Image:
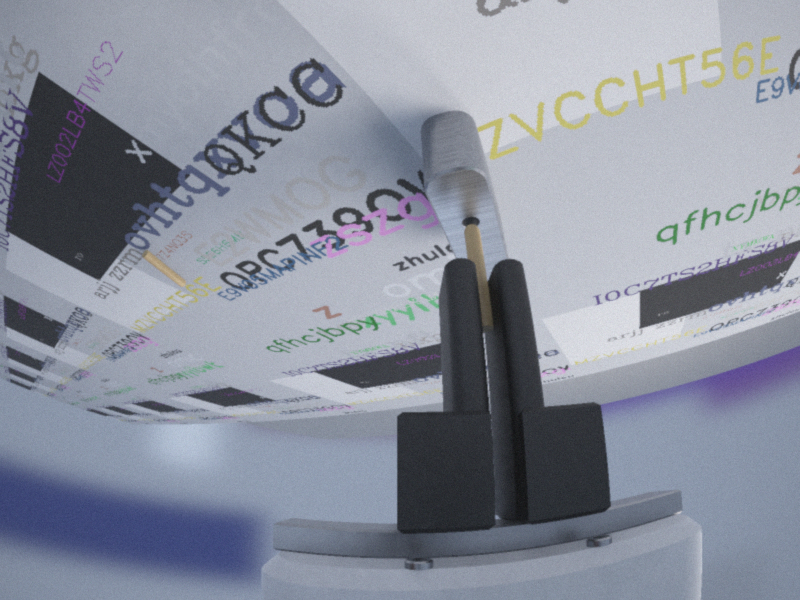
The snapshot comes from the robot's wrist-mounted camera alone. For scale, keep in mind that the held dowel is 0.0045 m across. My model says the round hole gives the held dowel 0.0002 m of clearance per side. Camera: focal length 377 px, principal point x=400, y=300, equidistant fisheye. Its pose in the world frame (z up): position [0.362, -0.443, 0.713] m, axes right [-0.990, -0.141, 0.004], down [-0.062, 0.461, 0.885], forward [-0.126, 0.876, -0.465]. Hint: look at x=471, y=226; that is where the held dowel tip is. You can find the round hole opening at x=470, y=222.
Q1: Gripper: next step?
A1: It's lined up and straight, so slide it straight in.
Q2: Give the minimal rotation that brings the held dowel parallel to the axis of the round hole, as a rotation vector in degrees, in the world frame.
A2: [0, 0, 0]
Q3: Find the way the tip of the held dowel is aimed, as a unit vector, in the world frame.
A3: [0.01, 0.00, -1.00]
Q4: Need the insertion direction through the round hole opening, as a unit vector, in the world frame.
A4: [0.00, 0.00, -1.00]
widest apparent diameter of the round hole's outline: 17 px
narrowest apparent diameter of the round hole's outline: 11 px
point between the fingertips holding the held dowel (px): x=478, y=281
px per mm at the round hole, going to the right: 3.5
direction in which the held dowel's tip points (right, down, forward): [-0.01, -0.89, 0.47]
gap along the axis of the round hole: 0.13 cm
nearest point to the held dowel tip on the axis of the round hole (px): x=471, y=226
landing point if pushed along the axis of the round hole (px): x=470, y=222
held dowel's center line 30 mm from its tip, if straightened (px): x=483, y=324
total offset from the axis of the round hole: 0.01 cm
